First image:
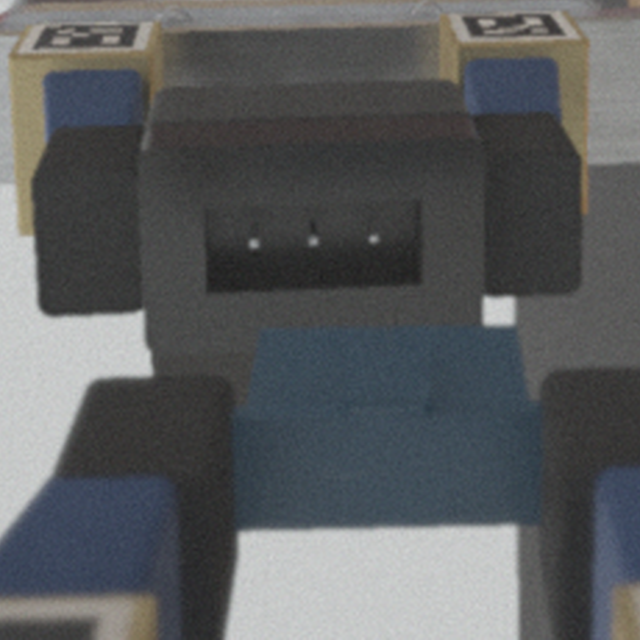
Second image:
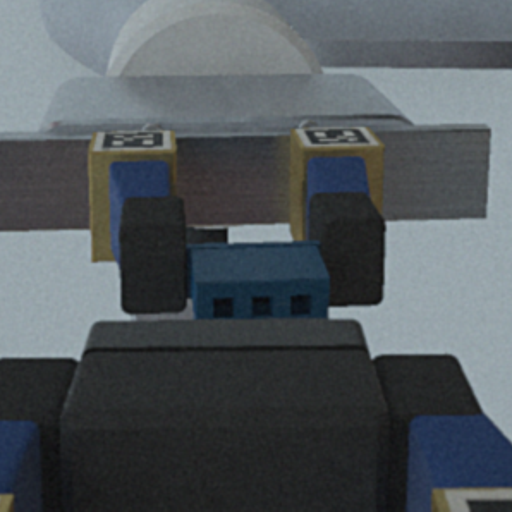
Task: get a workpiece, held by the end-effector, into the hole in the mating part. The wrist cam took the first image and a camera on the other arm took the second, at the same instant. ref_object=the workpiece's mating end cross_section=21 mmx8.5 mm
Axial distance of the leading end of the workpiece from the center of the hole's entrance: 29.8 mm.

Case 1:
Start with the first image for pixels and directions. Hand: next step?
Tilt the workpiece's back end 4° to the right, pivoting on its leading end. Move the workpiece 5.3 mm to the left and 0.6 mm toward the viewer. Then slide it straight in.
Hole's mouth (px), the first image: x=314, y=246
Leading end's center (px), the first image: x=389, y=372
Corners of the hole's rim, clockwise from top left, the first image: x=203, y=207, x=422, y=199, x=422, y=285, x=206, y=294
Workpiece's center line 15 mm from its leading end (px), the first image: x=388, y=461
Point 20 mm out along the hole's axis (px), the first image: x=320, y=327
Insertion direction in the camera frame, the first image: [-0.12, -0.20, 0.97]
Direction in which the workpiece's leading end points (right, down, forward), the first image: [-0.05, -0.21, 0.98]
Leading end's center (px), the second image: x=262, y=306
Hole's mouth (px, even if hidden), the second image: x=226, y=399
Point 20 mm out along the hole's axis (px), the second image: x=227, y=333
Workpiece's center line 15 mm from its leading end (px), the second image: x=253, y=270
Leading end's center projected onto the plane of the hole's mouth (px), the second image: x=269, y=398
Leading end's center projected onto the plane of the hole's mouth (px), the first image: x=368, y=245
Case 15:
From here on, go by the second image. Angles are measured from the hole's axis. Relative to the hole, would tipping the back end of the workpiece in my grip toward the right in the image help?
Yes
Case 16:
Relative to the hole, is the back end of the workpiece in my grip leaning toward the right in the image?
No
